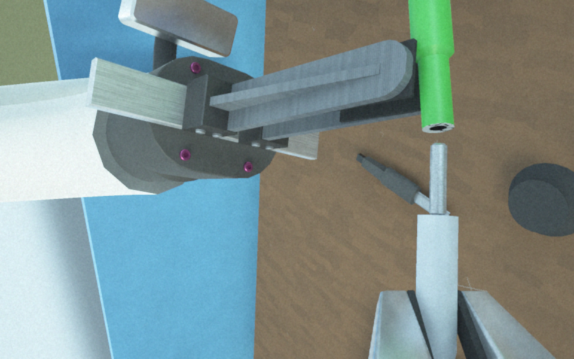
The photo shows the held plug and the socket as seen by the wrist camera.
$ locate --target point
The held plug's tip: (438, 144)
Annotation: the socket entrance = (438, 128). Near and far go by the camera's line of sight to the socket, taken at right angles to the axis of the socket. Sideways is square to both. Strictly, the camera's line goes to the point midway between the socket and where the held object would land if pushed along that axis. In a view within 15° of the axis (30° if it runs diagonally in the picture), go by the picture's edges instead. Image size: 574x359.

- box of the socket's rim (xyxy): [429, 125, 446, 130]
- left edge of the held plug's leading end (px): (433, 144)
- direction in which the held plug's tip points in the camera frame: [0.06, -0.99, 0.11]
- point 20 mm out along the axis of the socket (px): (443, 203)

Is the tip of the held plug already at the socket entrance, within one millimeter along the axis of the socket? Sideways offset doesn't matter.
no
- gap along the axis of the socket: 5.4 mm
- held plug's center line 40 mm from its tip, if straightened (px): (450, 310)
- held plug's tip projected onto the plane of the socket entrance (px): (437, 123)

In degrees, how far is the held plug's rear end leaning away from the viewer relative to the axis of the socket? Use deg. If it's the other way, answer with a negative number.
4

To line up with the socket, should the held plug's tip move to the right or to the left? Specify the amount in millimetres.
right, 0.1 mm

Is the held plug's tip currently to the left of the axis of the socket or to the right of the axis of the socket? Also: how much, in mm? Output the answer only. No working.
left, 0.1 mm

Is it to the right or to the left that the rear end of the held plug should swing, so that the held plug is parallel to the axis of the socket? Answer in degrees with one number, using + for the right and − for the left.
5

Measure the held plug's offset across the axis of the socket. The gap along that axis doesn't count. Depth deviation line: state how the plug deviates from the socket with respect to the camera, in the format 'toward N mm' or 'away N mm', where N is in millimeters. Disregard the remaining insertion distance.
toward 4.0 mm

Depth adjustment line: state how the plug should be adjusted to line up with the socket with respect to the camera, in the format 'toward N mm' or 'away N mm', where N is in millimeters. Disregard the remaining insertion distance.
away 4.0 mm
